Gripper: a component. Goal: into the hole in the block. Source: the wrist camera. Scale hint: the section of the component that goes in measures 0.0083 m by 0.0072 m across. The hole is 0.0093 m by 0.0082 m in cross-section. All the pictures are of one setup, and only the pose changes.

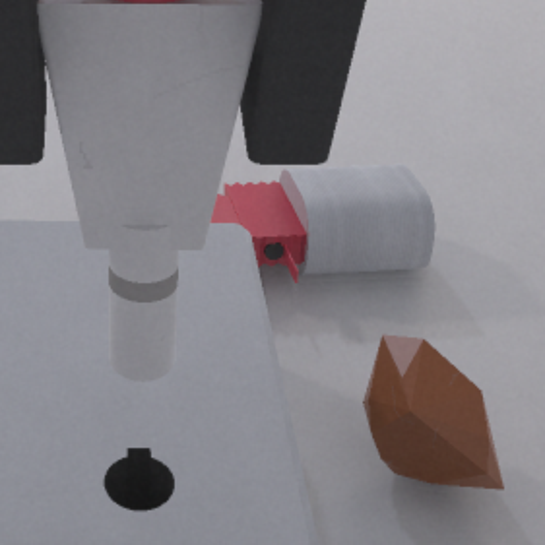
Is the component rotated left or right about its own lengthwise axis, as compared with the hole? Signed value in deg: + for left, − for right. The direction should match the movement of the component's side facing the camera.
0

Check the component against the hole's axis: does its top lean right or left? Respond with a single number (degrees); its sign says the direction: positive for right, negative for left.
0

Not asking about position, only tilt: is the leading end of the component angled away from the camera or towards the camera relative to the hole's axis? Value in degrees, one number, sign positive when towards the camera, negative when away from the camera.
0

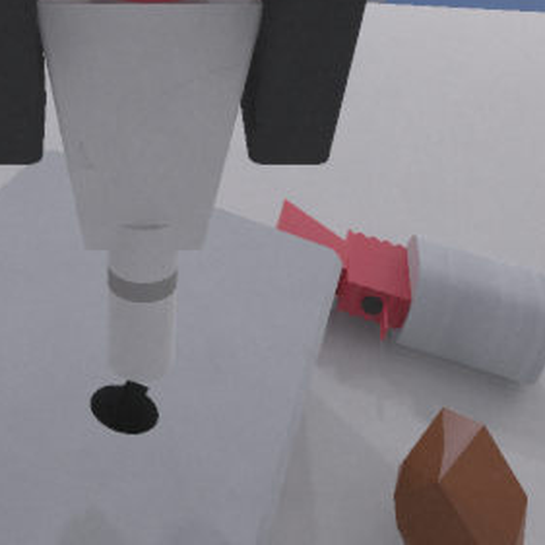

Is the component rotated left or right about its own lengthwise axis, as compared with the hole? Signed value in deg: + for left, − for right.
-21

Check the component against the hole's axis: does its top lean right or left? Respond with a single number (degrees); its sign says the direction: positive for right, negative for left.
-11

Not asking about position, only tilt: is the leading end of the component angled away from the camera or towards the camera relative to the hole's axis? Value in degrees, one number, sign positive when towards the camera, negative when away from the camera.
-4

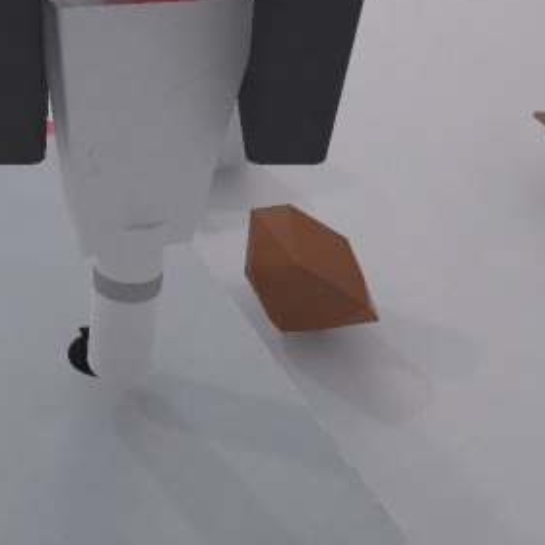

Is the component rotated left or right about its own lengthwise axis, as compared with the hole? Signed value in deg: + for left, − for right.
-2

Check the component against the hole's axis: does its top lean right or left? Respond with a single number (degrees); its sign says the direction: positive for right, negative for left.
2

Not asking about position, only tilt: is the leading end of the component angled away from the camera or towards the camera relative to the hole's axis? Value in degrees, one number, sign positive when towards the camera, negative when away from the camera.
1

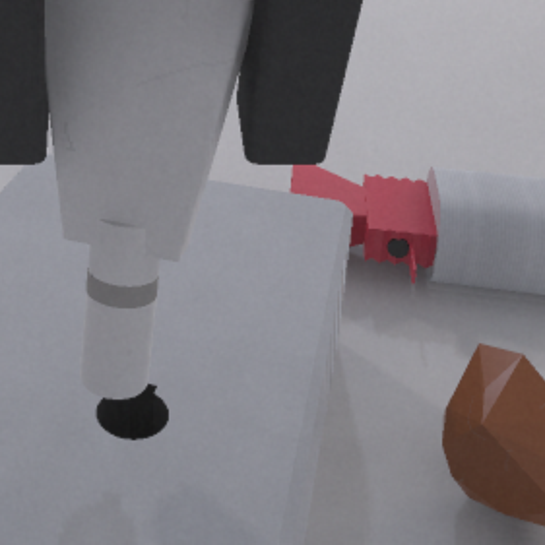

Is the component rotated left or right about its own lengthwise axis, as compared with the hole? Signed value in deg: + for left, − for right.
-1

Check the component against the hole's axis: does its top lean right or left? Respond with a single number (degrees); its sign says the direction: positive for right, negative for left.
4

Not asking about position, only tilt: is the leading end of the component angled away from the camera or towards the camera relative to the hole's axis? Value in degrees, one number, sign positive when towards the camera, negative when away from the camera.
8

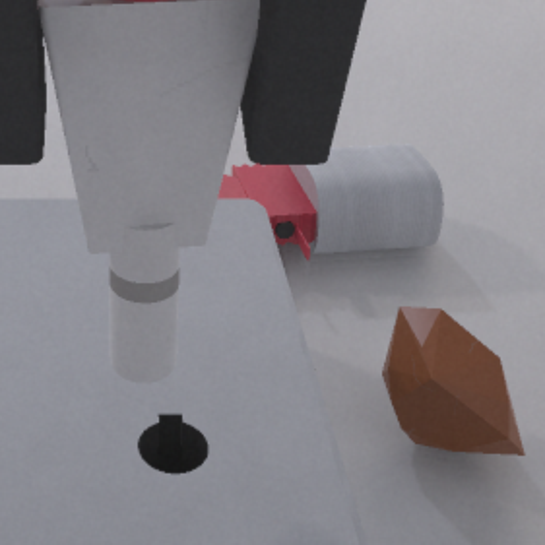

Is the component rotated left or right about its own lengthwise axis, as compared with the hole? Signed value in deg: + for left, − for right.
-7

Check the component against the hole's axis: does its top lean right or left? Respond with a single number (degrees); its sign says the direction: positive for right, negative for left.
0

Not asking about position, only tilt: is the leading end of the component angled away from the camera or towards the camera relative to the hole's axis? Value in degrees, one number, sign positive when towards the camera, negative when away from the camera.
0
